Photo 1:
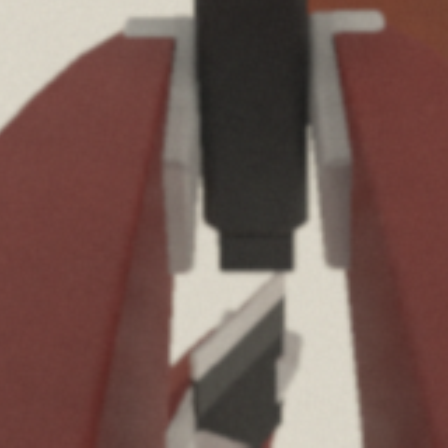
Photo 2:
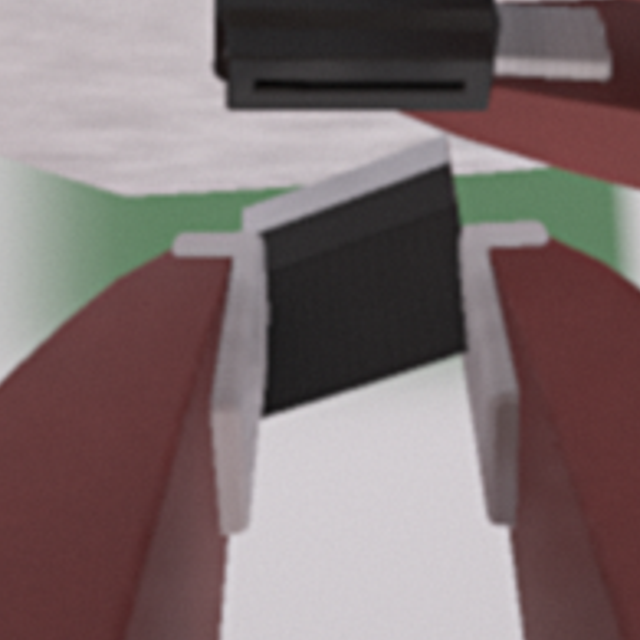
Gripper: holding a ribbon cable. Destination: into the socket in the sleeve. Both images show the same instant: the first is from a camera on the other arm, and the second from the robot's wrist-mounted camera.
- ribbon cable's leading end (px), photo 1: [241, 308]
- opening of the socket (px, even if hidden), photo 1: [259, 207]
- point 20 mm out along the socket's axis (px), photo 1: [262, 342]
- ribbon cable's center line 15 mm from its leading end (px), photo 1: [241, 399]
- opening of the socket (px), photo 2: [360, 86]
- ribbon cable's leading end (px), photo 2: [343, 175]
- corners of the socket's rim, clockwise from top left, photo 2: [256, 81], [463, 82], [462, 92], [256, 90]
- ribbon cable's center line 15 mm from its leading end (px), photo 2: [352, 285]
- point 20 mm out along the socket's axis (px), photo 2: [372, 217]
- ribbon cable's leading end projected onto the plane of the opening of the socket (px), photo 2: [334, 68]
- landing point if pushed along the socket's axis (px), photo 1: [237, 195]

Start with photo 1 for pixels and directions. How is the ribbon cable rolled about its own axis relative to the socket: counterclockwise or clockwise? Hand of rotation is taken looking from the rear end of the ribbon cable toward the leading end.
counterclockwise

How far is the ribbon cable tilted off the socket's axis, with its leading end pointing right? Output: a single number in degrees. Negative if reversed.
+1

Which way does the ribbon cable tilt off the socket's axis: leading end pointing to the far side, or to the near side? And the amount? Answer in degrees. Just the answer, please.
0°

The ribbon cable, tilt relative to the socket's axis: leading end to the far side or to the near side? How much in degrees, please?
0°

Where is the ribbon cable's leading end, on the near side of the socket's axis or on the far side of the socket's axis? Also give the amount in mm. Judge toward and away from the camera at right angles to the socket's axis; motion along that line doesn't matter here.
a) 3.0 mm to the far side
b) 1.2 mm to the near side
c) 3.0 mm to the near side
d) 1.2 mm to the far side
a

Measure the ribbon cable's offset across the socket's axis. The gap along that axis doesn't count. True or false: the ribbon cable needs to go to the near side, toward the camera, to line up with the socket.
True

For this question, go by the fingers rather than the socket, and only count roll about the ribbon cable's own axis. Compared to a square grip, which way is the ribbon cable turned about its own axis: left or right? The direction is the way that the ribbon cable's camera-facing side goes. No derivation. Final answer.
left

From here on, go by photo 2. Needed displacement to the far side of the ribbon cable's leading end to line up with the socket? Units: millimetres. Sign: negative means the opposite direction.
+3.0

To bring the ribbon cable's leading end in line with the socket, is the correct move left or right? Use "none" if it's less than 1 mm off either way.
right

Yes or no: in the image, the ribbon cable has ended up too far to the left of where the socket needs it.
Yes
